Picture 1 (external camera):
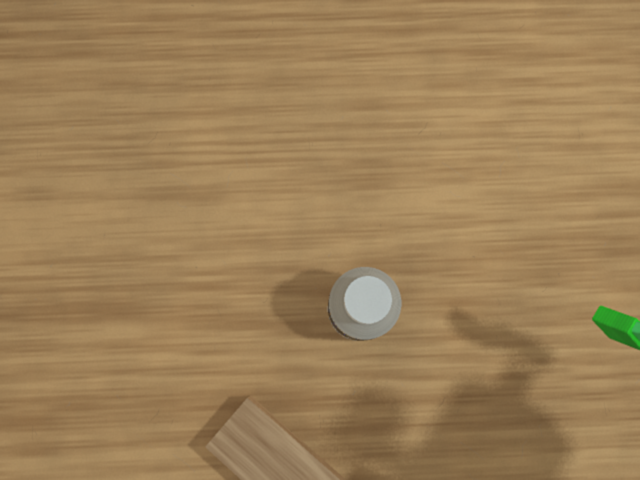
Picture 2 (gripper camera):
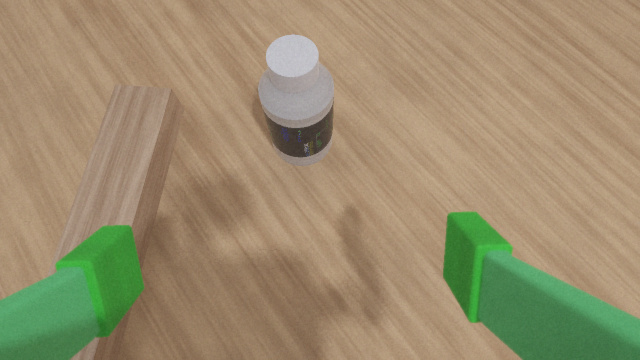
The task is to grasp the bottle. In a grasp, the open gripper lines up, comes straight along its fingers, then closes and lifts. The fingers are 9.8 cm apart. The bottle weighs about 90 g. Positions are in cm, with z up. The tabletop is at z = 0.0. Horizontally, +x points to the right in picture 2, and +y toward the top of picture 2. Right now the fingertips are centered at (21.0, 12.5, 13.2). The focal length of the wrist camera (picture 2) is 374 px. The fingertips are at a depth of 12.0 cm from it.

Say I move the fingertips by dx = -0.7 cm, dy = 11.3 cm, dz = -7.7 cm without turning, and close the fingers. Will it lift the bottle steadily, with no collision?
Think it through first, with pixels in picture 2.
Open fingertips: (218, 98) and (375, 92)
Their height above the table: 5.4 cm
Way in: clear.
The fingers overlap it by 3.6 cm from their tips.
Width at the pads: 4.4 cm
Once gripped, the pads press on it head-on.
Weight: about 90 g
Center of mass: (298, 109)
The pads can hold that.
Answer: Yes.

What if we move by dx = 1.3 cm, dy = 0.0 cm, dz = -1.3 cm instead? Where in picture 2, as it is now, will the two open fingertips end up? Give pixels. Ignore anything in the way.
(191, 264) and (469, 253)

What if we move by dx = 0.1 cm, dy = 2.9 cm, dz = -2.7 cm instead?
(183, 200) and (419, 191)
